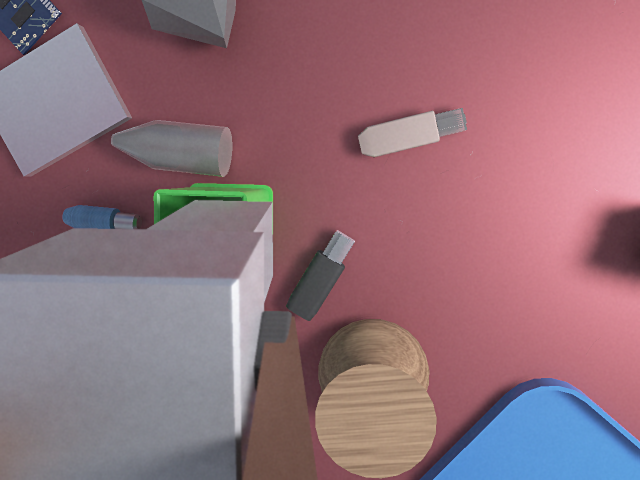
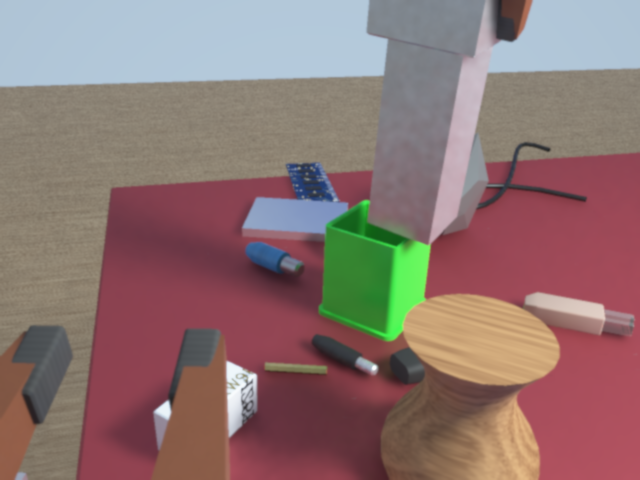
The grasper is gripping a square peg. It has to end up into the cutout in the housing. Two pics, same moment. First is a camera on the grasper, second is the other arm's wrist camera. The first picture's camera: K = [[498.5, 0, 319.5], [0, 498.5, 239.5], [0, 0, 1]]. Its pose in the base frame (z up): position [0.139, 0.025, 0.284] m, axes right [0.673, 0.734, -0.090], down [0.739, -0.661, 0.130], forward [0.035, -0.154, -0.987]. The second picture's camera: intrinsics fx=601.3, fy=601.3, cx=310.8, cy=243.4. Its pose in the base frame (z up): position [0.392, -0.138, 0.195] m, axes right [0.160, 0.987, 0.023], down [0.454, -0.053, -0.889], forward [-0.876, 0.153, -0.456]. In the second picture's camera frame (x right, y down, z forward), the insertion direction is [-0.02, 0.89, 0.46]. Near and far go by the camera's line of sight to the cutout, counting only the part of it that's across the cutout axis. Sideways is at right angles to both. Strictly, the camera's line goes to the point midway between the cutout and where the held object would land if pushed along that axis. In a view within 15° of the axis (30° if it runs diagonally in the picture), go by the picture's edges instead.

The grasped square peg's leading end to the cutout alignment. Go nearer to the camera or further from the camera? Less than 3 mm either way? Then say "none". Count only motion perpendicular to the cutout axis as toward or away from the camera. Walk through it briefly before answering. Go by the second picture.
The second picture: tip at [412, 219], cutout at [380, 222]
The first picture: tip at [234, 238], cutout at [200, 238]
Let g be the gap along the axis, d the offset away from the second picture's camera, and s the offset to the right in the second picture
s ≈ 16.8 mm
In the second picture it looks 2.9 mm out along the axis: 0.91 g + 0.42 d - 0.01 s = 2.9
In the first picture it looks 5.8 mm across the axis (down is positive): -1.0 d - 0.05 s = 5.8
Solving: g = 6.4 mm, d = -6.6 mm
Final answer: further
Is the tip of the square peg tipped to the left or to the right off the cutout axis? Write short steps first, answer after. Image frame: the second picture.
Tip at [412, 219]
50 mm back along its center line: [427, 129]
If it were straight, that would be at [423, 124]
The difference has a component of 4.2 px to the right
At about 2.13 px/mm, that's 4.2 / 2.13 = 2.0 mm
Its rear end leans asin(2.0 / 50) = 2° that way, so its tip points to the left
Final answer: left
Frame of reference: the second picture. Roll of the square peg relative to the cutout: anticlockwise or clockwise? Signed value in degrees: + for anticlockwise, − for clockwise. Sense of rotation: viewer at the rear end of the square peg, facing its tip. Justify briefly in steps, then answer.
Across its tip, its midline runs from [383, 208] to [443, 230]
Matched to the cutout, that would run from [383, 208] to [443, 230]
So it's rolled about 0°
Final answer: 0
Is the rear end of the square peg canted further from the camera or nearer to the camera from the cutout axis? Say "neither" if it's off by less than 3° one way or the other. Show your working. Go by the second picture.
Tip at [412, 219]
50 mm back along its center line: [427, 129]
If it were straight, that would be at [423, 124]
The difference has a component of 3.6 px nearer to the camera
At about 0.58 px/mm, that's 3.6 / 0.58 = 6.2 mm
Its rear end leans asin(6.2 / 50) = 7° that way, so its tip points further from the camera
Final answer: nearer
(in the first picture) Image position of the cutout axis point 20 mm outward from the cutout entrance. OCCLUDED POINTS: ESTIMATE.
[184, 244]
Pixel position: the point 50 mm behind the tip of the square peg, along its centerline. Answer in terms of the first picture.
[210, 270]
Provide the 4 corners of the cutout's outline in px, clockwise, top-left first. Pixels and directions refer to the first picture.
[158, 194], [241, 197], [241, 281], [160, 277]
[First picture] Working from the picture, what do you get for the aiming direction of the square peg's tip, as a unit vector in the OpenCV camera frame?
[0.00, -0.23, 0.97]
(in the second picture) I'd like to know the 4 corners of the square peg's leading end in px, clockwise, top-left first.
[367, 222], [398, 195], [457, 216], [428, 245]
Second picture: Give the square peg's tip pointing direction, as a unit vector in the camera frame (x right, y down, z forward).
[-0.04, 0.82, 0.57]
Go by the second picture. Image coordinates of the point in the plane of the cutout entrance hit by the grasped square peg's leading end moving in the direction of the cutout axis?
[411, 230]
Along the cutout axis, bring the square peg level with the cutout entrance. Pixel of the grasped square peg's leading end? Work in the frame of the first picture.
[238, 237]
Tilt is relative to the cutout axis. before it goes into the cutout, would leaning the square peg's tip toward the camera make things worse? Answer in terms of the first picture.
no
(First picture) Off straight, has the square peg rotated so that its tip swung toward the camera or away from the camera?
Away from the camera
